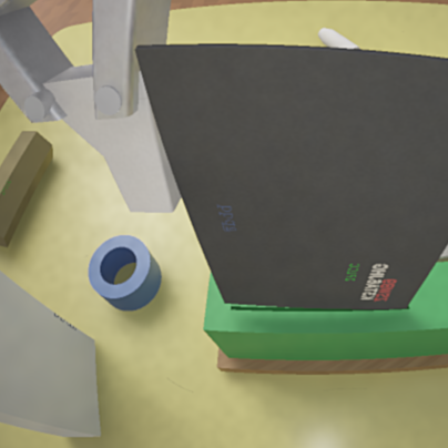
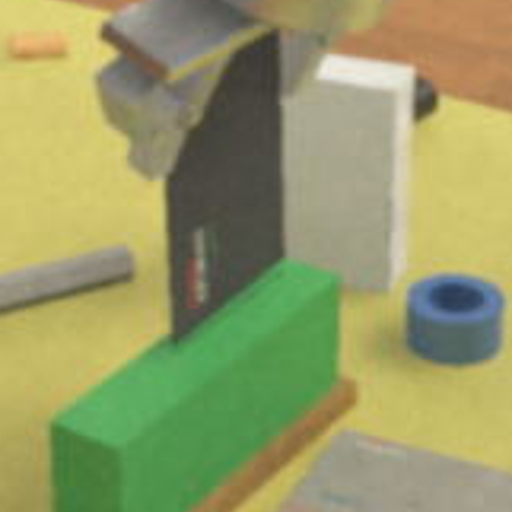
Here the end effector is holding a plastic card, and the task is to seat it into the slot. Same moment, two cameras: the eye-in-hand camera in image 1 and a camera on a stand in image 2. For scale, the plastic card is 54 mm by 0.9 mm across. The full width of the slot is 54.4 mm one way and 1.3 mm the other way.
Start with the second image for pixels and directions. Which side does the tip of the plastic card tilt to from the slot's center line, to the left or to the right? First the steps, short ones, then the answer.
Tip at (230, 301)
50 mm back along its center line: (224, 144)
If it were straight, that would be at (230, 140)
The difference has a component of 5.4 px to the left
At about 3.71 px/mm, that's 5.4 / 3.71 = 1.5 mm
Its rear end leans asin(1.5 / 50) = 2° that way, so its tip points to the right
Answer: Right
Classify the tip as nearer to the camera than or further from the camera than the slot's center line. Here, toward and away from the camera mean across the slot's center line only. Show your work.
The second image: tip at (230, 301), slot at (228, 311)
The first image: tip at (315, 307), slot at (319, 309)
Let g be the gap along the axis, d the offset away from the second image's camera, and s the offset to the right in the second image
s ≈ 0.5 mm
In the second image it looks 2.9 mm out along the axis: 0.86 g + 0.51 d = 2.9
In the first image it looks -1.2 mm across the axis (right is positive): -0.83 d - 0.56 s = -1.2
Solving: g = 2.7 mm, d = 1.1 mm
Answer: Further
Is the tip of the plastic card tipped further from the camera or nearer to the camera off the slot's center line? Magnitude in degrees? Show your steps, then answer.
If it were straight, the plastic card would be seen about 60° from end-on
It's seen about 57° from end-on
Its rear end leans 60 - 57 = 3° nearer to the camera, so its tip points further from the camera
Answer: Further, 3 degrees
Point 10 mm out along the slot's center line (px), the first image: (319, 297)
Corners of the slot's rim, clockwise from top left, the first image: (233, 306), (406, 305), (406, 309), (233, 310)
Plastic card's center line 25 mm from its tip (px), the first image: (320, 271)
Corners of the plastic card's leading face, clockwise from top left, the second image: (175, 344), (280, 259), (282, 260), (177, 345)
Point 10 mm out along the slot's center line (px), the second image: (228, 280)
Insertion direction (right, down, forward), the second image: [0.00, 0.91, 0.40]
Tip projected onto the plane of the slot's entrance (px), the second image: (230, 309)
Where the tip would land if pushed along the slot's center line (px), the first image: (316, 310)
